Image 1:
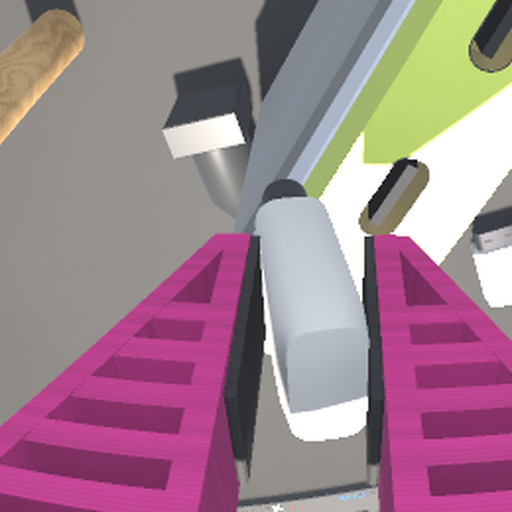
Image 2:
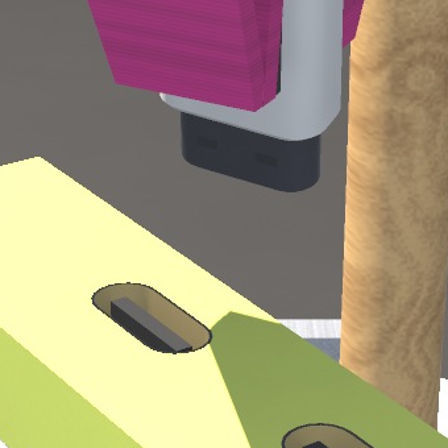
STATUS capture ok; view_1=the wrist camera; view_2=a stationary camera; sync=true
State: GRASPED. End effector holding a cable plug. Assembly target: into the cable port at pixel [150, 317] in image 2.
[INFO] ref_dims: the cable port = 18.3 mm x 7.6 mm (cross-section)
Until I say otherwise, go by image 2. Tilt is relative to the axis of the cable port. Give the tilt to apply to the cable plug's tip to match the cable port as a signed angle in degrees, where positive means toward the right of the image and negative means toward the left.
-2°
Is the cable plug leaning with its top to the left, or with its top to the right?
Top to the left
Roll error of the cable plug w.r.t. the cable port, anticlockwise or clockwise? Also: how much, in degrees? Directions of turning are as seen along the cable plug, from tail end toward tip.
Anticlockwise, 28 degrees
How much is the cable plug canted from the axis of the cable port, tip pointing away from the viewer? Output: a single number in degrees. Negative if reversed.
12
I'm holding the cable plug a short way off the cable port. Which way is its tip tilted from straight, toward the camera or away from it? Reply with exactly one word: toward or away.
away
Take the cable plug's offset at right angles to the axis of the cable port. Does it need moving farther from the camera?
No.
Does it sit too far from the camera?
Yes.
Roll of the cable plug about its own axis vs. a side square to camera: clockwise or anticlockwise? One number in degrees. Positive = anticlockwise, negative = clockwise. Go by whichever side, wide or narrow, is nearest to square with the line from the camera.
-27
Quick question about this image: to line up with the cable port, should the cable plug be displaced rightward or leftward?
It should be displaced leftward.
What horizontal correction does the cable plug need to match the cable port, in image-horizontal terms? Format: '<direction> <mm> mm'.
left 11.6 mm
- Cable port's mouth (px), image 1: [393, 199]
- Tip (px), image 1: [285, 226]
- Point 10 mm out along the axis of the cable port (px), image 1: [397, 231]
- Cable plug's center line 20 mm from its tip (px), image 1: [304, 298]
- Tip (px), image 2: [250, 164]
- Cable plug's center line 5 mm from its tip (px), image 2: [250, 130]
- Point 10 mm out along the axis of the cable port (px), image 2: [150, 239]
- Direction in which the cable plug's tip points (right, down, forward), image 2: [0.00, 0.82, 0.57]
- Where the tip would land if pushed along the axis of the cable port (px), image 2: [248, 259]
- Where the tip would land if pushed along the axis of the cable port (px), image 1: [289, 184]
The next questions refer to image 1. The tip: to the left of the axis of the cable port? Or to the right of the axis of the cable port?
Left
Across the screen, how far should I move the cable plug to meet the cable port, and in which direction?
18.6 mm to the right
